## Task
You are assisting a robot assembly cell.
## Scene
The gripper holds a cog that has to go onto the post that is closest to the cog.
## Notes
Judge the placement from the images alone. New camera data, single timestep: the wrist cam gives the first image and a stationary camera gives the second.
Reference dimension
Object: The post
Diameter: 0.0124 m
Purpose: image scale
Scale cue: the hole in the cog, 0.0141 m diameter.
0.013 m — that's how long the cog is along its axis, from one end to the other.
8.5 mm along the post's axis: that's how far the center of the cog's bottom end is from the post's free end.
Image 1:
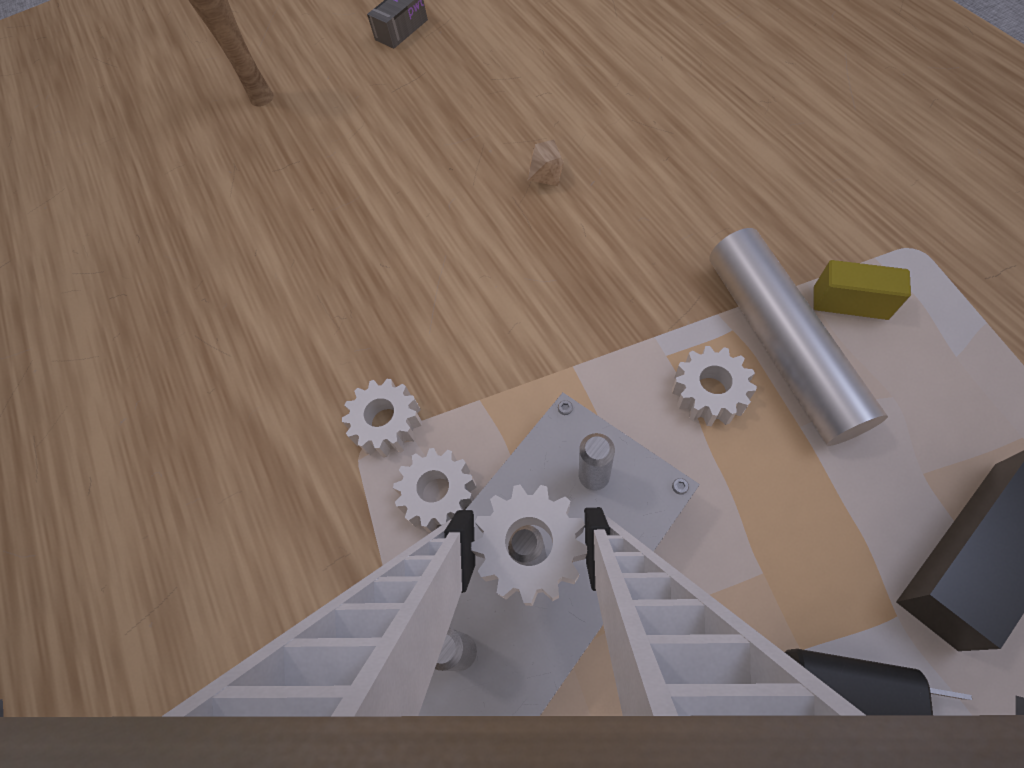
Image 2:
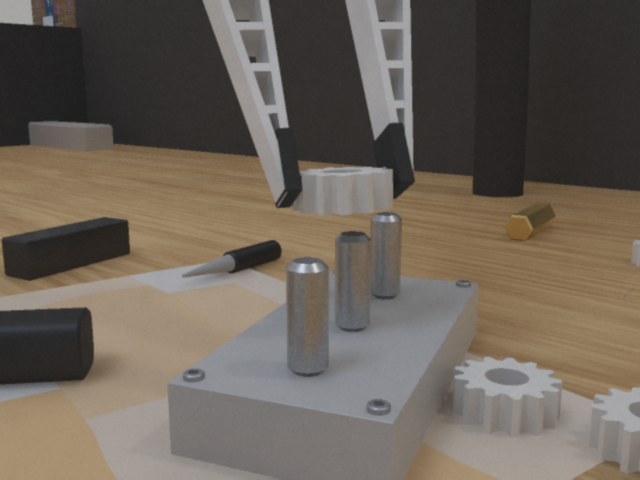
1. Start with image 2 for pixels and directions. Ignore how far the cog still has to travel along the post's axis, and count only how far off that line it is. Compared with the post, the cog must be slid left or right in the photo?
Right
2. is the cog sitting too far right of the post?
no
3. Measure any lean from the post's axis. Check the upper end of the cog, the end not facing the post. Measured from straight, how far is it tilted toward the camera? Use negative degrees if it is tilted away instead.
-2°
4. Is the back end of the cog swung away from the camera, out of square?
Yes
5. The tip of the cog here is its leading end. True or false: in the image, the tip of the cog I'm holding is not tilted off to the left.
True
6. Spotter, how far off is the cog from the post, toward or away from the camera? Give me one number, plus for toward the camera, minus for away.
-2 mm
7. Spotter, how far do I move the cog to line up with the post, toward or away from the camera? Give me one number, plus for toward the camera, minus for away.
+2 mm
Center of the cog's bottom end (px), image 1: [530, 547]
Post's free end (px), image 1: [524, 542]
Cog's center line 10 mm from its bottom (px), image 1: [529, 542]
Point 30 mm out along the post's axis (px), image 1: [516, 521]
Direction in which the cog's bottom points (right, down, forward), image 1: [0.07, 0.40, 0.91]
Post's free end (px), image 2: [353, 233]
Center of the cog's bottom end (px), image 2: [342, 207]
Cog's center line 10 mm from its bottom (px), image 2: [341, 178]
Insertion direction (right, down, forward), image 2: [0.01, 0.98, 0.21]
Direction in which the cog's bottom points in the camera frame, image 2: [0.04, 0.98, 0.18]
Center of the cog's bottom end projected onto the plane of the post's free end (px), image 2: [342, 232]
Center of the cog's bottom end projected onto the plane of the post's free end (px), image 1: [532, 552]
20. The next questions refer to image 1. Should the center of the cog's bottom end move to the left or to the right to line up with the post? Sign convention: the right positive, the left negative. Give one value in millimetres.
-3
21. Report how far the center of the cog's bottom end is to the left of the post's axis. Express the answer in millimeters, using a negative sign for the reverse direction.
-3
